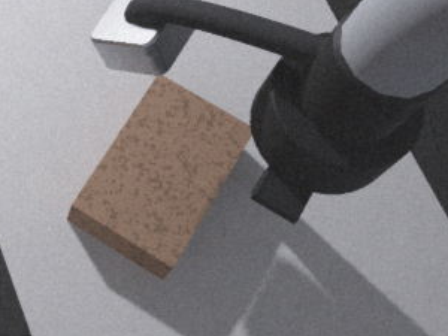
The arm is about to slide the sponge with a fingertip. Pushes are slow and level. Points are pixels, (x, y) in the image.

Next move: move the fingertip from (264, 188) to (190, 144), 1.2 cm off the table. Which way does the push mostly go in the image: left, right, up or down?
left

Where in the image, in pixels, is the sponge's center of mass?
(160, 174)

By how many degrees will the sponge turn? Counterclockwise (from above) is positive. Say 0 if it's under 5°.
22
